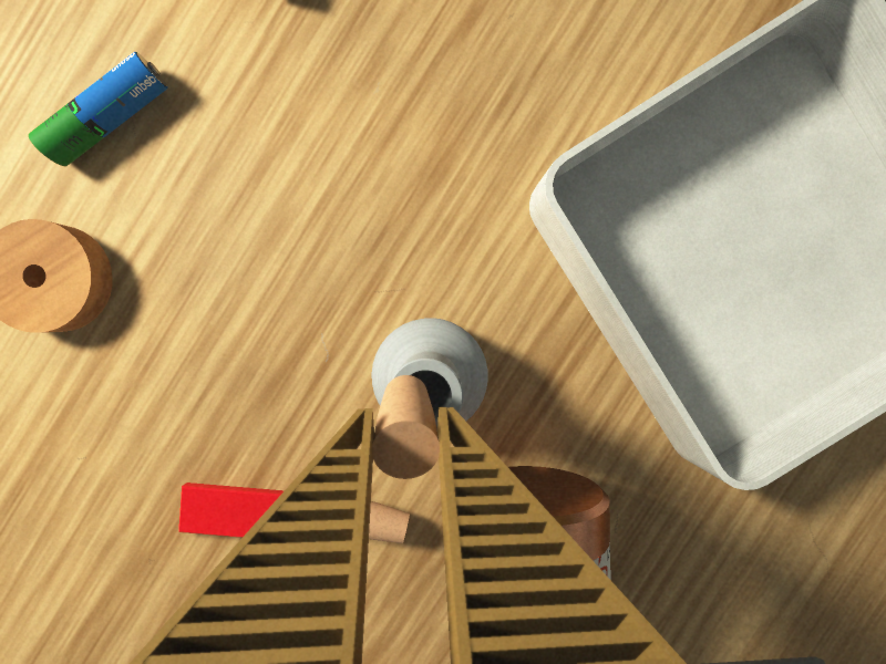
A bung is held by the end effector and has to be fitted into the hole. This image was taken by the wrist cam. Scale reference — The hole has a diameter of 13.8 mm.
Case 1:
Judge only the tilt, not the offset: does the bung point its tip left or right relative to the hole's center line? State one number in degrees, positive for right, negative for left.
-4
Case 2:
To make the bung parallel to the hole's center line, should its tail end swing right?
No
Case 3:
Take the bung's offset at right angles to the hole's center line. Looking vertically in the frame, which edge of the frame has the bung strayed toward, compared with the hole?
The top edge
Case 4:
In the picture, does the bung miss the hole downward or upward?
It misses upward in the picture.
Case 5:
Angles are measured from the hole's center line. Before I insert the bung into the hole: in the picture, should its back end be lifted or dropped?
Lifted
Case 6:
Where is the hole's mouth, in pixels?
(425, 396)
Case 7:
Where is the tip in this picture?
(406, 394)
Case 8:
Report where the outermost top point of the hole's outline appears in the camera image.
(425, 370)
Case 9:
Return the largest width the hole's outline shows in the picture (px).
53 px
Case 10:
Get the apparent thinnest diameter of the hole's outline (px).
52 px
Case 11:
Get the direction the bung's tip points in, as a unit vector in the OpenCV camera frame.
[-0.08, -0.34, 0.94]
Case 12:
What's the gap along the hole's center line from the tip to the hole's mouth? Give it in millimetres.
Unclear from nearly end-on: roughly 0 to 13 mm. A look from the side would settle it.
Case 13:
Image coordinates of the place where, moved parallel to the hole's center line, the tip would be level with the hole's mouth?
(406, 393)
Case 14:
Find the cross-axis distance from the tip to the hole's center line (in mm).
5.0 mm
